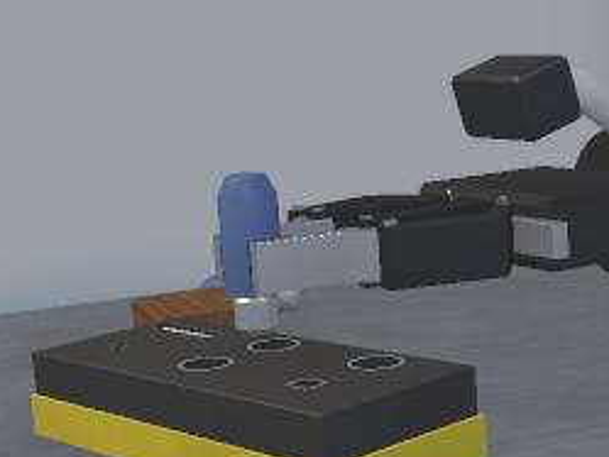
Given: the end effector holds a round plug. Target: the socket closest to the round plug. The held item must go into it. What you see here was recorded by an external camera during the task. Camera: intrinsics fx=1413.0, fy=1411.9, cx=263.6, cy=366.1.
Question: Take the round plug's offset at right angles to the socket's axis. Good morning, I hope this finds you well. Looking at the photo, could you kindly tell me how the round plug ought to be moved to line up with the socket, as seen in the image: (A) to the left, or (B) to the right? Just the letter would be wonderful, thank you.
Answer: B
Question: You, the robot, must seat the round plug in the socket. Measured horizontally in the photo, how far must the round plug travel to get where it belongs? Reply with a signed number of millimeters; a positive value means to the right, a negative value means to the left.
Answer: +4.8 mm
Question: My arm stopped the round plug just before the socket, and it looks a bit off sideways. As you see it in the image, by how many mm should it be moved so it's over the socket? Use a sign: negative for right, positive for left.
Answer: -4.8 mm
